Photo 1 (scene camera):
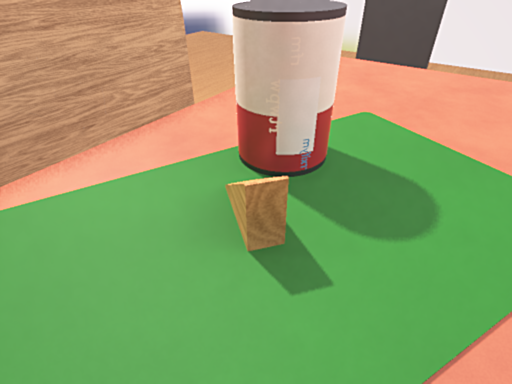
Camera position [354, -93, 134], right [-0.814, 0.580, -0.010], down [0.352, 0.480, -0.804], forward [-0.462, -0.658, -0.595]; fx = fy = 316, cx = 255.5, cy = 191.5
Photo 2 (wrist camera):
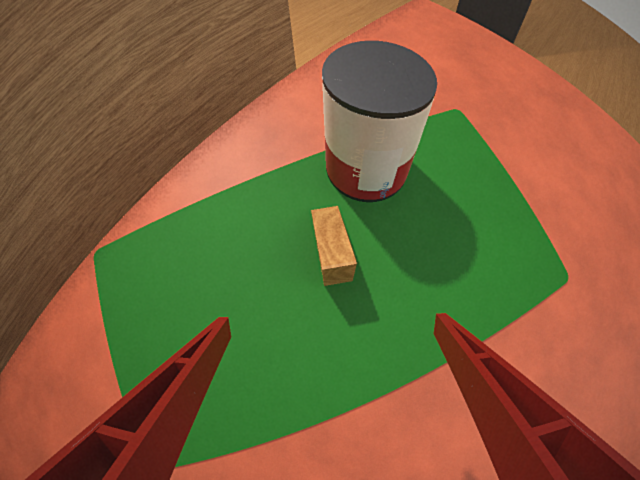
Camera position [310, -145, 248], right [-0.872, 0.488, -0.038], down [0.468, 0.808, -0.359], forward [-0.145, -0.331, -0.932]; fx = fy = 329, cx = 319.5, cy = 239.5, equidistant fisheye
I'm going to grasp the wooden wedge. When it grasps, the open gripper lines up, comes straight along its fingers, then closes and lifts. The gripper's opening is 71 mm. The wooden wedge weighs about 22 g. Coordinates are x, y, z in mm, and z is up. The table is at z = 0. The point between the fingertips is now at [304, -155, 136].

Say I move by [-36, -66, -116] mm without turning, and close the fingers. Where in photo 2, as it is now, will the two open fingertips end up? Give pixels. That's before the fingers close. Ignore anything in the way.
[282, 242] and [378, 240]

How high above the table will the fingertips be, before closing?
21 mm

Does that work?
Yes.

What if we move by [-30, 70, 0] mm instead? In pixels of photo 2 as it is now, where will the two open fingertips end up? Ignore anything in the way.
[406, 458] and [574, 421]

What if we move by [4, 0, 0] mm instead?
[219, 332] and [424, 330]

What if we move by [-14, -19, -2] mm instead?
[242, 266] and [434, 262]

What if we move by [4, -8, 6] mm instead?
[203, 310] and [417, 308]
